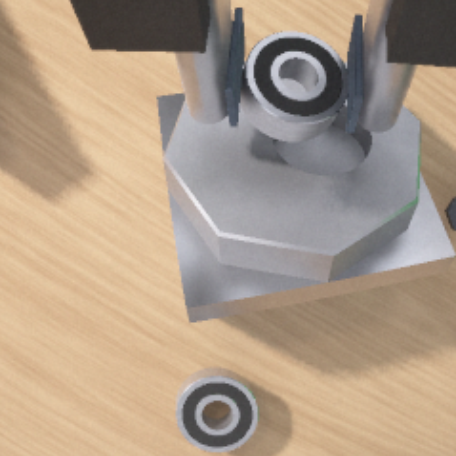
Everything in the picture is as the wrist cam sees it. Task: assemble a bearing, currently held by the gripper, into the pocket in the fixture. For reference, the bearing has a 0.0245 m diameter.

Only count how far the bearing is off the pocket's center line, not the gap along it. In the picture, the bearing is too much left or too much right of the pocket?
Too much left
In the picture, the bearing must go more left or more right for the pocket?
More right
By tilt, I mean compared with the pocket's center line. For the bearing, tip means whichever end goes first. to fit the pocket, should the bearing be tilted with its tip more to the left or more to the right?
right
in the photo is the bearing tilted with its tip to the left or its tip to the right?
left
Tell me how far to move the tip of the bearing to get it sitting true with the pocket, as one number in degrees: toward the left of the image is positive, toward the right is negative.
-12°
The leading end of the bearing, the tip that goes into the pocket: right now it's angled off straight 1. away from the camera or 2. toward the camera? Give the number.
1
